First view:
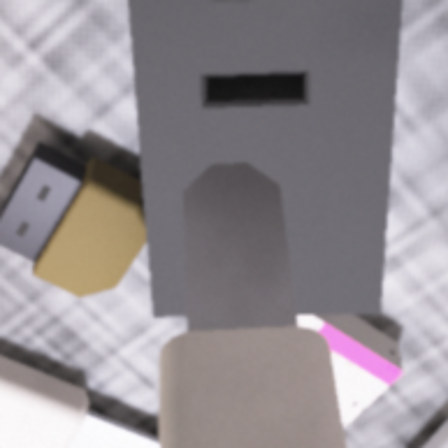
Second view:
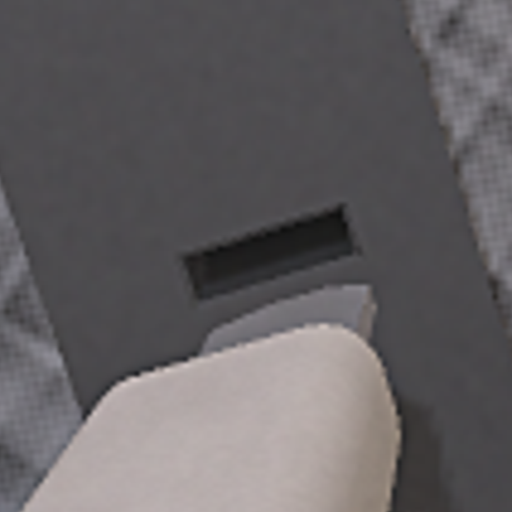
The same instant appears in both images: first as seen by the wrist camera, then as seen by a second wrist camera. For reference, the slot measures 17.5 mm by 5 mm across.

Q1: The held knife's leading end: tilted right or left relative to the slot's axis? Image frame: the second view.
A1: right
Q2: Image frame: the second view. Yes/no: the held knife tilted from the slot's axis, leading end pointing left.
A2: no
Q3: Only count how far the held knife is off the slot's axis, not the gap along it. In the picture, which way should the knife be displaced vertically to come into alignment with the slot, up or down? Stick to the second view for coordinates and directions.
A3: Down
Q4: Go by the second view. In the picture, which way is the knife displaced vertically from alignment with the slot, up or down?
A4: Up
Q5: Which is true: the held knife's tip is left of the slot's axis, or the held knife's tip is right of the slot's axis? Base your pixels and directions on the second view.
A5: right
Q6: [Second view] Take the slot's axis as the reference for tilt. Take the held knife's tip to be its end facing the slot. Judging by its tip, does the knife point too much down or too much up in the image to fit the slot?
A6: down
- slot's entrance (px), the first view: (255,89)
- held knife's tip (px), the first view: (229,166)
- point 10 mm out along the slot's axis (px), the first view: (255,115)
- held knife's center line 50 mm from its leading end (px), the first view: (245,374)
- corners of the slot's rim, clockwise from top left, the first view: (204,77), (305,74), (305,101), (205,104)
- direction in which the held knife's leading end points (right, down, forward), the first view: [0.01, -0.67, 0.74]
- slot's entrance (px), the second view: (269,257)
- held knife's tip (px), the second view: (301,301)
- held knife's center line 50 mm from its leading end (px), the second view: (242,439)
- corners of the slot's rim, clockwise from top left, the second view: (182,260), (341,210), (356,254), (197,304)
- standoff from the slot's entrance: 26.8 mm
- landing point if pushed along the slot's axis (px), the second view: (305,243)
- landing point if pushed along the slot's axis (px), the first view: (231,91)
